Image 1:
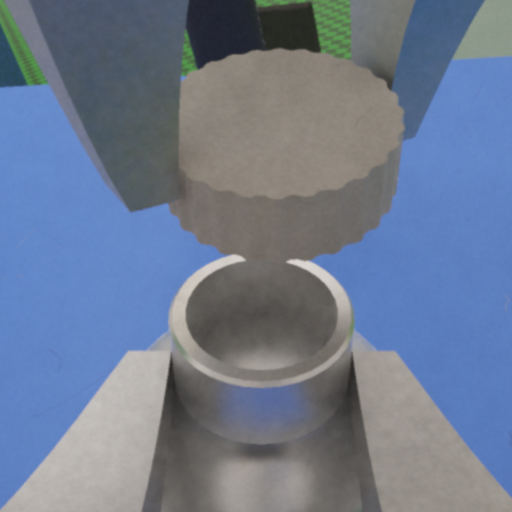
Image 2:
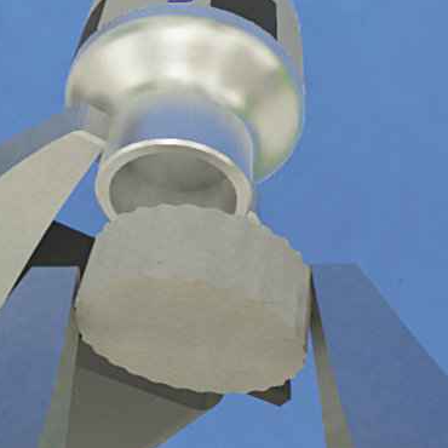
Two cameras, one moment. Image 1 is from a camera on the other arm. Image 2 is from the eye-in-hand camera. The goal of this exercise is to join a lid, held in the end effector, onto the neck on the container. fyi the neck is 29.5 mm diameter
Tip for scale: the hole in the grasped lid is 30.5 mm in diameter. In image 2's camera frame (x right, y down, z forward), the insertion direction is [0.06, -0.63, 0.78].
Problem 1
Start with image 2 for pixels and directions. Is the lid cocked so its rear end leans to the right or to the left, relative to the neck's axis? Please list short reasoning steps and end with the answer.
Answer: Leading end at (201, 271)
10 mm back along its center line: (189, 329)
If it were straight, that would be at (196, 327)
The difference has a component of 6.5 px to the left
At about 6.7 px/mm, that's 6.5 / 6.7 = 1.0 mm
Its rear end leans asin(1.0 / 10) = 6° that way, so its leading end points to the right
Answer: Left
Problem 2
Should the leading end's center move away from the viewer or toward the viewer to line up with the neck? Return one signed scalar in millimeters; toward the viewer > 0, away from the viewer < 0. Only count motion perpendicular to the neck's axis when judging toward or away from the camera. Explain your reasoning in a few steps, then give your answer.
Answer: Image 2: leading end at (201, 271), neck at (172, 198)
Image 1: leading end at (279, 175), neck at (261, 309)
Let g be the gap along the axis, d the offset away from image 2's camera, and s the offset to the right in image 2
s ≈ 6.2 mm
In image 2 it looks 10.8 mm out along the axis: 0.75 g + 0.66 d - 0.02 s = 10.8
In image 1 it looks 19.9 mm out along the axis: 0.71 g - 0.63 d + 0.32 s = 19.9
Solving: g = 19.9 mm, d = -6.0 mm
Answer: -6.0
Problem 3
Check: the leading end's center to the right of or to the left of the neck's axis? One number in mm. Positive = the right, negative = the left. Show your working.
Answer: Leading end at (201, 271), neck at (172, 198)
Gap along the axis ≈ 19.9 mm
Pushed straight on, it lands at (208, 180)
Its miss has a component of 33.7 px to the right
Scale that way ≈ 5.43 px/mm
Offset = 33.7 / 5.43 = 6.2 mm
Answer: 6.2
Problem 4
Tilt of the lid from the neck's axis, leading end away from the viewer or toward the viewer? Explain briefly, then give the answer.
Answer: If it were straight, the lid would be seen about 54° from end-on
It's seen about 60° from end-on
Its rear end leans 60 - 54 = 6° away from the viewer, so its leading end points toward the viewer
Answer: Toward
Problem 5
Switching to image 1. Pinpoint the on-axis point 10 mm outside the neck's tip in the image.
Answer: (261, 261)
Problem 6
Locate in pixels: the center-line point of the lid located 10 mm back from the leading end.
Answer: (278, 123)
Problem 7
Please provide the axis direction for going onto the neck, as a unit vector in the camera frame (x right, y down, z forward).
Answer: [0.00, 0.84, 0.55]
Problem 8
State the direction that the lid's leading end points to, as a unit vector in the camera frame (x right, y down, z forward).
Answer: [0.04, 0.75, 0.66]
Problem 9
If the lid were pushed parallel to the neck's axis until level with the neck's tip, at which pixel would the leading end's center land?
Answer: (278, 274)
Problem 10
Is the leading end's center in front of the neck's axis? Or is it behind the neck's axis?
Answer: Behind
